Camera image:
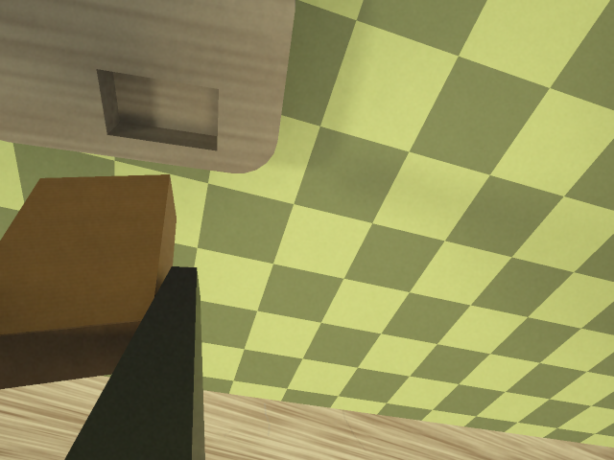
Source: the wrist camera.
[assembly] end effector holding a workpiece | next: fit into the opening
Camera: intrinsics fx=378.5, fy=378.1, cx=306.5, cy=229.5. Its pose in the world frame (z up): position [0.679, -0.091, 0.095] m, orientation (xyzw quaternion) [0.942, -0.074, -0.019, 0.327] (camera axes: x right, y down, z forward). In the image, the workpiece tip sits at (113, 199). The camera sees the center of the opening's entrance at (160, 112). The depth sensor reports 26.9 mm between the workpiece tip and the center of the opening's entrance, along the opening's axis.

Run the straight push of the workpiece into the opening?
Not yet. Swing the workpiece's rear end 12° to the left, pivoting on its tip. Roll it 5° clockwise, as seen from its rear end. Move the workpiece 4.5 mm toward the top of the picture. Then guide it straight in.

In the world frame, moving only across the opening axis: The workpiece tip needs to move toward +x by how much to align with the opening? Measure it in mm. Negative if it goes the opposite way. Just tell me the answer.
1.9

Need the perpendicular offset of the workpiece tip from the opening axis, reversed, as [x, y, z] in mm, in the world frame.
[1.9, 4.3, 0.0]

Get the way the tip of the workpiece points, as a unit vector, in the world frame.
[-0.20, 0.04, -0.98]

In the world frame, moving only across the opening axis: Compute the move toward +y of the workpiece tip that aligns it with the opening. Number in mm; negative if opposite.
4.3

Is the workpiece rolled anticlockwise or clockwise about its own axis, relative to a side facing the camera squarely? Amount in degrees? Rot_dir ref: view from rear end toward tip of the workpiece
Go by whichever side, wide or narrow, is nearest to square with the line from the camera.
25° anticlockwise
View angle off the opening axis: 28°
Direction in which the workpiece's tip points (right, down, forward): [-0.21, -0.61, 0.76]
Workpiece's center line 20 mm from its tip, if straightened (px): (52, 287)
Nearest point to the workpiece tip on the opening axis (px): (112, 175)
